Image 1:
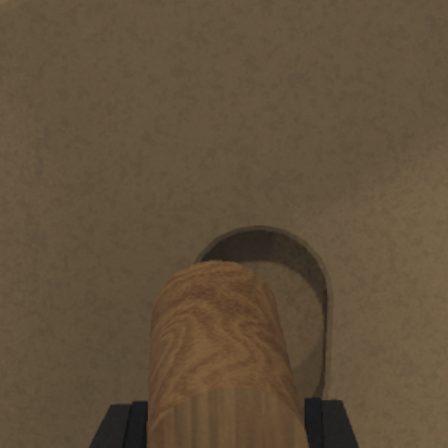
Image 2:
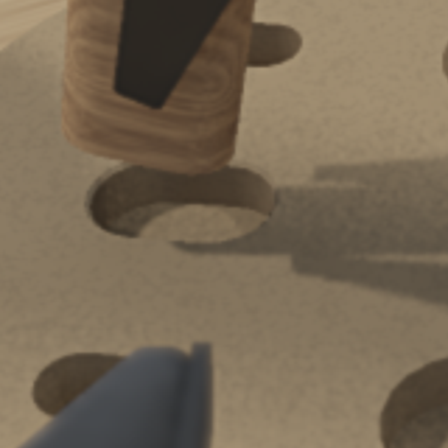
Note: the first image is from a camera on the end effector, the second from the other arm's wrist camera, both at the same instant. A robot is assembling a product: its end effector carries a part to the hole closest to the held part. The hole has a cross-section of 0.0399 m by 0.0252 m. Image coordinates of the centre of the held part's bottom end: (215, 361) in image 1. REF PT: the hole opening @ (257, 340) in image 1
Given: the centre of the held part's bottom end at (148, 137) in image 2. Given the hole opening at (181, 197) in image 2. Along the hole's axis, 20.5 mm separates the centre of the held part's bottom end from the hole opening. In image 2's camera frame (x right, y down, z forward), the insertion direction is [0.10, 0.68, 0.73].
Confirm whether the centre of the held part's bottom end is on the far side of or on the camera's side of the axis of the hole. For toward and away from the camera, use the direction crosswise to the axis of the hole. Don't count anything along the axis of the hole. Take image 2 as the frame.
camera's side
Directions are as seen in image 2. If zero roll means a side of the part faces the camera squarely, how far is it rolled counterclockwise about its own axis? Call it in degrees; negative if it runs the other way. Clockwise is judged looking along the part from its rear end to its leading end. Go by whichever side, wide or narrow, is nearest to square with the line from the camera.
-10
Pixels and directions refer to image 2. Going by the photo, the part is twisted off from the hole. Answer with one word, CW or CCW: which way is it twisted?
CCW
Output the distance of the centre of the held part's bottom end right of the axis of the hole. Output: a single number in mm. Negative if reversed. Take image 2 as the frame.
-4.2
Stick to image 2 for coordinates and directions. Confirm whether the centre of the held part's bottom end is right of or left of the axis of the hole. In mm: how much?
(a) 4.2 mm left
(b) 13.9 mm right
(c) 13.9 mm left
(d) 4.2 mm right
a
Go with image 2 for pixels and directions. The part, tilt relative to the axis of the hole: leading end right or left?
left
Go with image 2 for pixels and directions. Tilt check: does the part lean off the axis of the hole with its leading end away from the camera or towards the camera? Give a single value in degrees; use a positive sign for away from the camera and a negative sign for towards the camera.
-2
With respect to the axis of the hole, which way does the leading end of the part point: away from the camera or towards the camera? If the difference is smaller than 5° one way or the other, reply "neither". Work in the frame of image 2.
neither
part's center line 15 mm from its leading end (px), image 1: (220, 411)
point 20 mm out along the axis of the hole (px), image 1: (253, 373)
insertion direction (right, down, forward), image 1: [-0.01, -0.02, 1.00]
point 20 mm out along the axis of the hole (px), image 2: (166, 120)
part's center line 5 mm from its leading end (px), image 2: (150, 115)
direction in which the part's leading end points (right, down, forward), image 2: [-0.14, 0.72, 0.68]
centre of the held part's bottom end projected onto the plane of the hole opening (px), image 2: (164, 216)
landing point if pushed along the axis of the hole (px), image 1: (223, 328)
